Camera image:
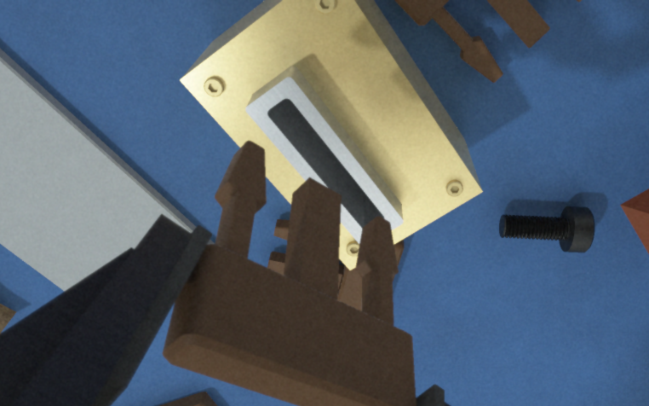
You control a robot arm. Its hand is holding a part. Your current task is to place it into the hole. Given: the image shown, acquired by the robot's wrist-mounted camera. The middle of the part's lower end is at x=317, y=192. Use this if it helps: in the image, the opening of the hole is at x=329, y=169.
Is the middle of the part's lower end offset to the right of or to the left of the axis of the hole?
left
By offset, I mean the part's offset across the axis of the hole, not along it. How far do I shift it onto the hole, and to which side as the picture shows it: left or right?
1.9 mm to the right
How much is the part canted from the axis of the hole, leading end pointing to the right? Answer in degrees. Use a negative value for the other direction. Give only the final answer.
-3
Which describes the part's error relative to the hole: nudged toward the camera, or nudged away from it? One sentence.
It's nudged toward the camera.
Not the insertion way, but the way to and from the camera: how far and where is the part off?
7.7 mm too close to the camera
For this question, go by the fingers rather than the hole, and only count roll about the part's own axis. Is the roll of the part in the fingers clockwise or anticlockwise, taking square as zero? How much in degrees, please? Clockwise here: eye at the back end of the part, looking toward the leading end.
2° clockwise
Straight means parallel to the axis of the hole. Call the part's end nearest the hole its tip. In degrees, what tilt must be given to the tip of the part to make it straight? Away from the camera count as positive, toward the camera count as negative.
+17°
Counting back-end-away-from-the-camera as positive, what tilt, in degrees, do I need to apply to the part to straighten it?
-17 degrees
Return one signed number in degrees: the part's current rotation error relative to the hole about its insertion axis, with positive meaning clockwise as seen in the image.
-14
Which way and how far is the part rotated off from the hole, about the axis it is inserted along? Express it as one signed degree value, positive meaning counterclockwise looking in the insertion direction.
+14°
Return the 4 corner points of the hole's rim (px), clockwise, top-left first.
x=265, y=112, x=287, y=96, x=386, y=219, x=365, y=232
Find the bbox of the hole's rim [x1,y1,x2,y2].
[265, 96, 386, 232]
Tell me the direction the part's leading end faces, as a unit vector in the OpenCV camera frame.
[-0.04, -0.78, 0.63]
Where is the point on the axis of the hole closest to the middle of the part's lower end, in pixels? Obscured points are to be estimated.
x=322, y=227
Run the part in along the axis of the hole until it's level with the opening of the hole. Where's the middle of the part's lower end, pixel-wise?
x=325, y=137
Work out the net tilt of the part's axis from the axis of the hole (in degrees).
17
